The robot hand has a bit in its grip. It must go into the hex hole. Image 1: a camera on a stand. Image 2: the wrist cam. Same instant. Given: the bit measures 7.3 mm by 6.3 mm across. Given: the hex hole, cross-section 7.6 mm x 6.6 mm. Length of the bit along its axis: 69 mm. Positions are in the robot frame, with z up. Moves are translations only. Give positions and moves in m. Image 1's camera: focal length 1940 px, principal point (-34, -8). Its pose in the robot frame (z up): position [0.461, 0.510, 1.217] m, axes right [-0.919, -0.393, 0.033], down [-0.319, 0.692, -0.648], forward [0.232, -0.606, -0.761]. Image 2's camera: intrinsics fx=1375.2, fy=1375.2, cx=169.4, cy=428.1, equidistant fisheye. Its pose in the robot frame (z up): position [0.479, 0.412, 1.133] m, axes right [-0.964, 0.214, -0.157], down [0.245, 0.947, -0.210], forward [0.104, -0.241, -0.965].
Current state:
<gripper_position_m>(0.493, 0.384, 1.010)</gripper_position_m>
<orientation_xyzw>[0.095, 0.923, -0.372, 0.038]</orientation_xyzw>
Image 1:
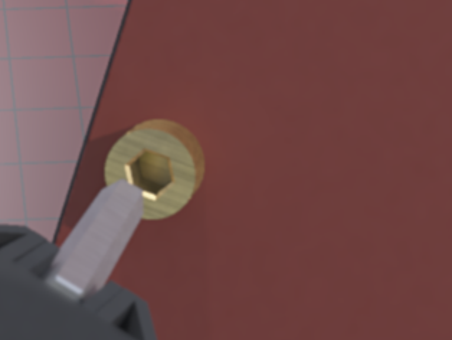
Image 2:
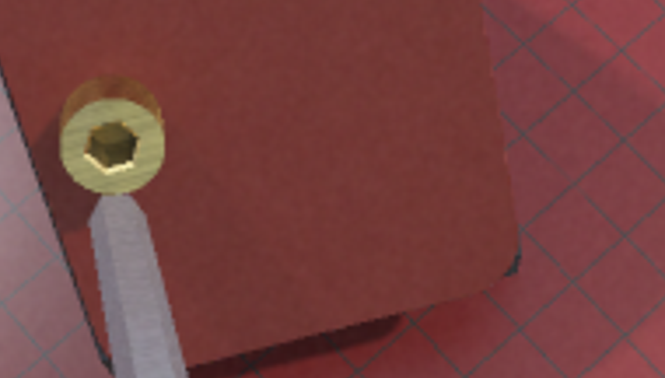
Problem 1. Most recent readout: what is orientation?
[0.095, 0.923, -0.372, 0.038]
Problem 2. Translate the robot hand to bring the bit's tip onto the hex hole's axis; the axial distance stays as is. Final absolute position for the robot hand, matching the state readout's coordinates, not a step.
(0.493, 0.384, 1.010)
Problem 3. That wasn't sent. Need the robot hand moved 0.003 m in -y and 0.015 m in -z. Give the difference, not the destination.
(0.000, -0.003, -0.015)
